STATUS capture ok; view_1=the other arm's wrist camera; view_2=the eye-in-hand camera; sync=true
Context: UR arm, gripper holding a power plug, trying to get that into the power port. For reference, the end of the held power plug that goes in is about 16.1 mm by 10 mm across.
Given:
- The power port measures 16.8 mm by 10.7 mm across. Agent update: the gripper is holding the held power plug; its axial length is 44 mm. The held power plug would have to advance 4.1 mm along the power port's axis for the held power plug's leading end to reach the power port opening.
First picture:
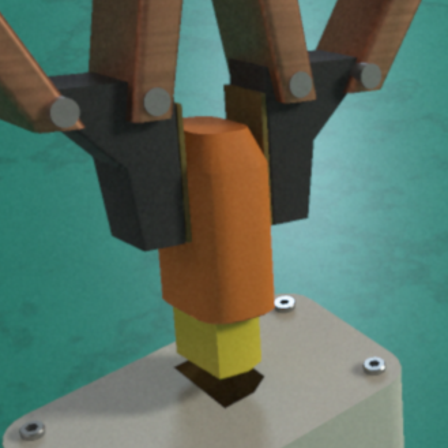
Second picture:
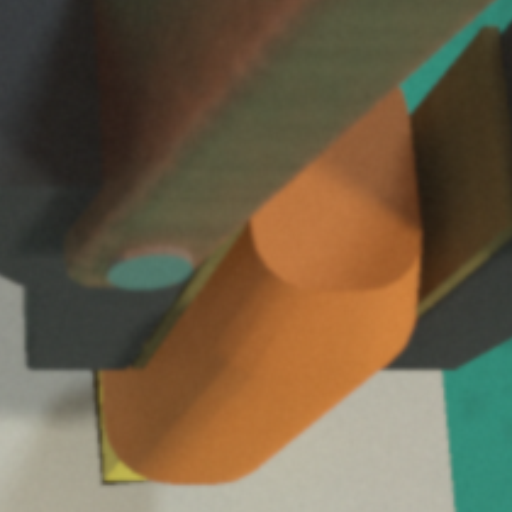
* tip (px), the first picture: (222, 359)
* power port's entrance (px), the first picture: (222, 374)
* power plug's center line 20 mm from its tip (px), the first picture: (215, 256)
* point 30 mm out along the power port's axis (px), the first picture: (203, 239)
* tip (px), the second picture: (152, 400)
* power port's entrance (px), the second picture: (149, 396)
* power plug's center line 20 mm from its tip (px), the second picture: (214, 319)
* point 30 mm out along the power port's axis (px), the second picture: (179, 349)
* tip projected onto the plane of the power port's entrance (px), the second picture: (148, 404)
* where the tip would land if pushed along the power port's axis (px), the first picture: (224, 377)

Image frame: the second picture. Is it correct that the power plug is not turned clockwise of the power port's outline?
No

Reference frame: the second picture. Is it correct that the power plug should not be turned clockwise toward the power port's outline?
Yes

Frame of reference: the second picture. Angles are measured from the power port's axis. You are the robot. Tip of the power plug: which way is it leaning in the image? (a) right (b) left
b

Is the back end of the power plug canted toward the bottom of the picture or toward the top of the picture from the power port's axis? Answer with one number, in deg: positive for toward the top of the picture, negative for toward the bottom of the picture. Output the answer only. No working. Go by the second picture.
+12

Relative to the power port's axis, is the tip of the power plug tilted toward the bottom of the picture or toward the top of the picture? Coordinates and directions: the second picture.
down

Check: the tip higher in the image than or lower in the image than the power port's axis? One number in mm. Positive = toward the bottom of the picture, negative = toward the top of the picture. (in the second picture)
+0.8

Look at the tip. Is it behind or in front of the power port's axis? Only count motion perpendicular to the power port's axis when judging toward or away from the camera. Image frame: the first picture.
in front

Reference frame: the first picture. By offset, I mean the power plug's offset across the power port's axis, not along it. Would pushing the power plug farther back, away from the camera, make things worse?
No
